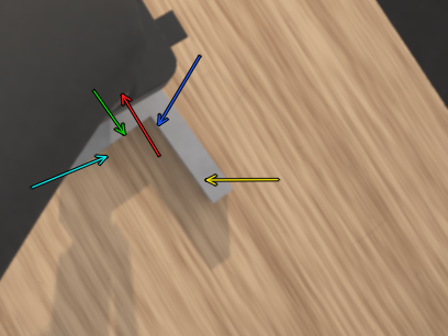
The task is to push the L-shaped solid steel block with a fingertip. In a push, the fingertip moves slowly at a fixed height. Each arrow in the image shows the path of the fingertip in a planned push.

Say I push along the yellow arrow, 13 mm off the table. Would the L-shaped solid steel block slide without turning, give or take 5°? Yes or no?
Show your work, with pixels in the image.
The push goes from (278, 179) to (206, 180).
In the image, it goes mostly left.
The center of mass is at (149, 138).
The push's line passes below the center of mass.
Pushing left, below the center of mass, turns it clockwise.
Answer: No
